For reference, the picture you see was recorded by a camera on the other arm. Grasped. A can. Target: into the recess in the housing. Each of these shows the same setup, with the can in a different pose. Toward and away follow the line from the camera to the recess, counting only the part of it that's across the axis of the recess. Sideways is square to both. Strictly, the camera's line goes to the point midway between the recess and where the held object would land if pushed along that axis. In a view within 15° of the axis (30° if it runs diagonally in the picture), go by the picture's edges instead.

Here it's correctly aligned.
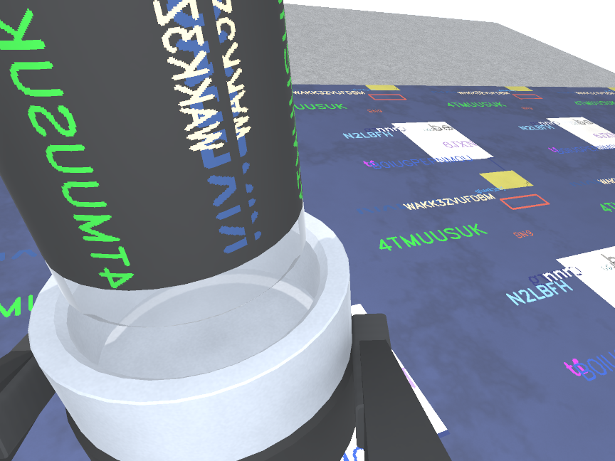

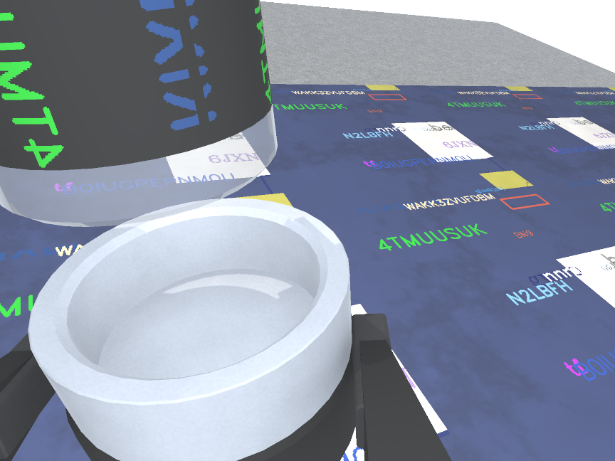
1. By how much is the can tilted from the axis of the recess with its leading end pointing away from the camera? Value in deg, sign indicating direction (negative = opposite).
-3

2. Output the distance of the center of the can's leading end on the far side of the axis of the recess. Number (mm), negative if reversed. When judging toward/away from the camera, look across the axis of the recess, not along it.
3.5

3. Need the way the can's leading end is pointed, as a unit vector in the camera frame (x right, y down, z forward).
[0.04, 0.83, 0.55]

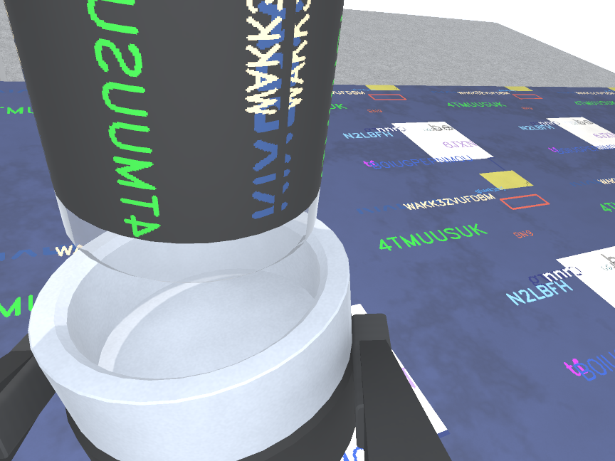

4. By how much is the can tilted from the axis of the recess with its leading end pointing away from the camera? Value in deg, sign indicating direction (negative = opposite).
5

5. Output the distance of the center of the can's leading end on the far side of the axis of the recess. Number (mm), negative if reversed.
3.8

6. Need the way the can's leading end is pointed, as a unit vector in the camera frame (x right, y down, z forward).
[-0.14, 0.78, 0.61]

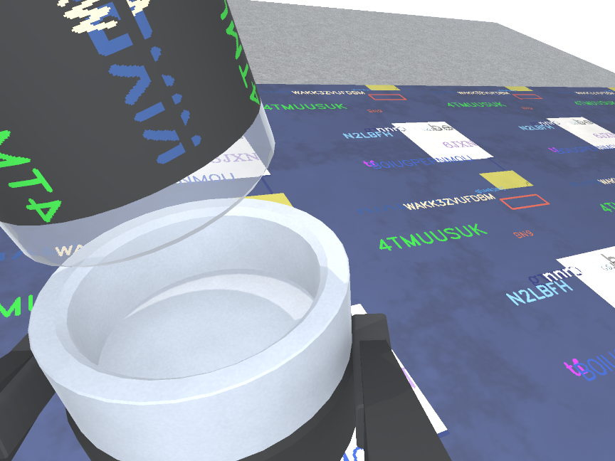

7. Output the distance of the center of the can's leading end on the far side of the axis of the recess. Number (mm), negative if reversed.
1.9

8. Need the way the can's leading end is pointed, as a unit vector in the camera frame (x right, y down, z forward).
[0.22, 0.74, 0.64]

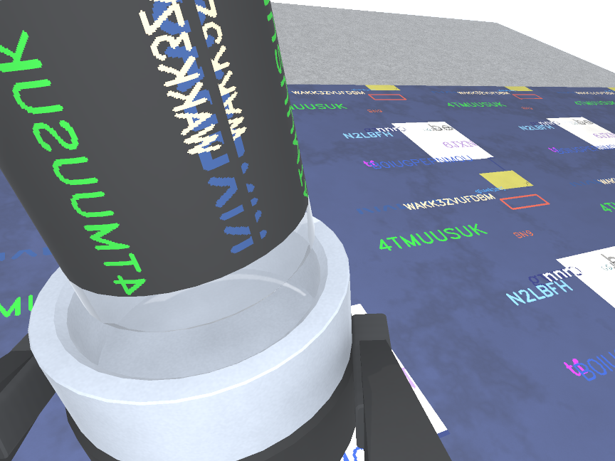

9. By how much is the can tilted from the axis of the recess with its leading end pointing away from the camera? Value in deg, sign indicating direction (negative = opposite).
-3

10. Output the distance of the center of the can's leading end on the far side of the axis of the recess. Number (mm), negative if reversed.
0.4

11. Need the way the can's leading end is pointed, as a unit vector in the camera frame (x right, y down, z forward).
[0.13, 0.80, 0.59]

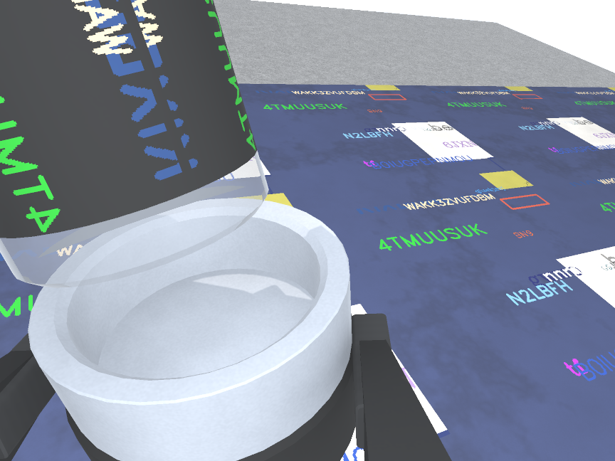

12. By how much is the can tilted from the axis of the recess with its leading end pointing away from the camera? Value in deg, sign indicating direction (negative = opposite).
-14

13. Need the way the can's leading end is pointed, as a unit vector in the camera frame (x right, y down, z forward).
[0.21, 0.88, 0.43]

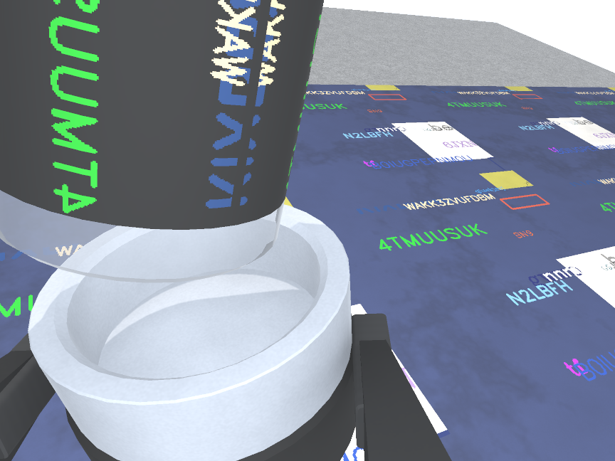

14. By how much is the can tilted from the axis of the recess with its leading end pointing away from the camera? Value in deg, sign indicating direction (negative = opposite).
-3

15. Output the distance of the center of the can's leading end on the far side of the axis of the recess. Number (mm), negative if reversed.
-2.9

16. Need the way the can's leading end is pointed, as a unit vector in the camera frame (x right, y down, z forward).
[-0.23, 0.87, 0.43]

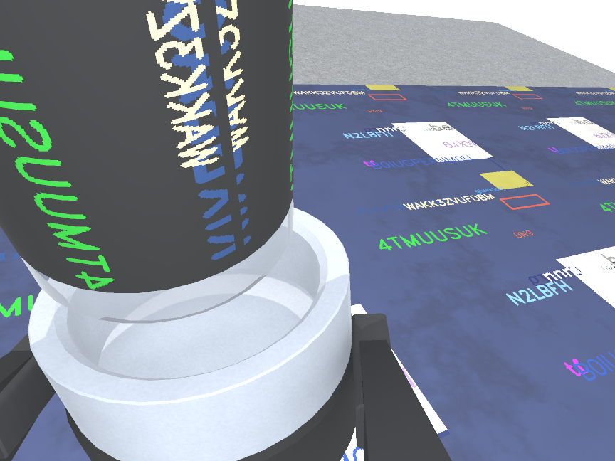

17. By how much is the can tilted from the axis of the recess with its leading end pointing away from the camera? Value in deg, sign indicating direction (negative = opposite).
13

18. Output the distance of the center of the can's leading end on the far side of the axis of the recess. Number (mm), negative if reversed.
-0.7

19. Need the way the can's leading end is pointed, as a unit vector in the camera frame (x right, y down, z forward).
[-0.07, 0.66, 0.74]
